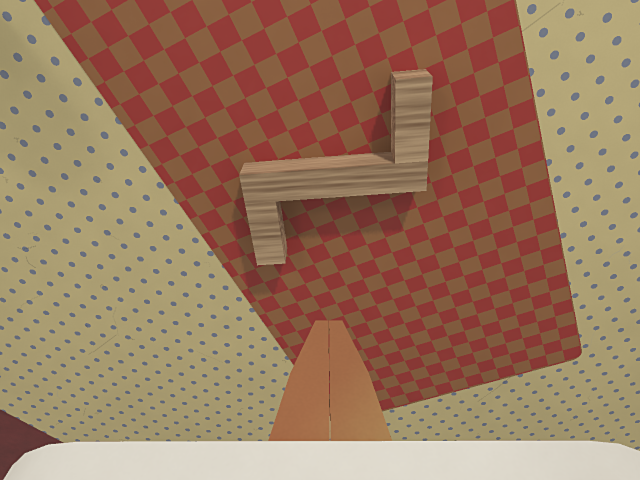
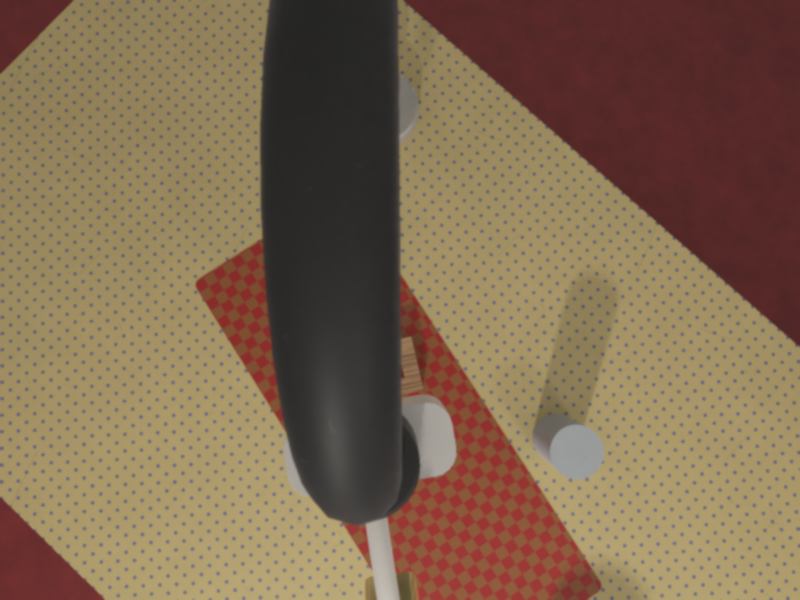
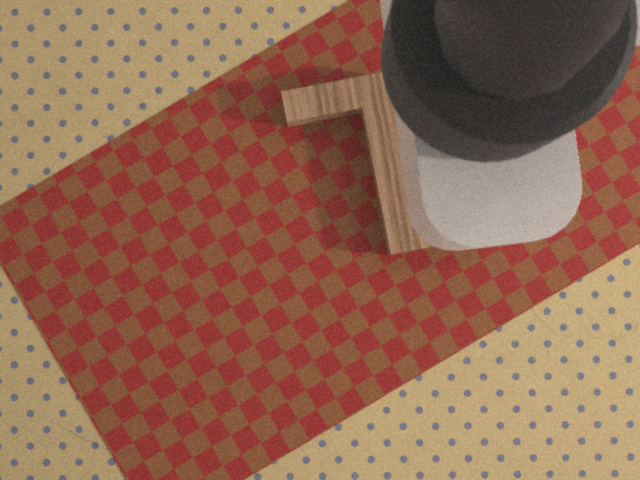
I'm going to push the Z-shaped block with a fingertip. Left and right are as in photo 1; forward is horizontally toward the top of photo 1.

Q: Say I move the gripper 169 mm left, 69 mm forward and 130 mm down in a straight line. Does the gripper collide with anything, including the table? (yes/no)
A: yes
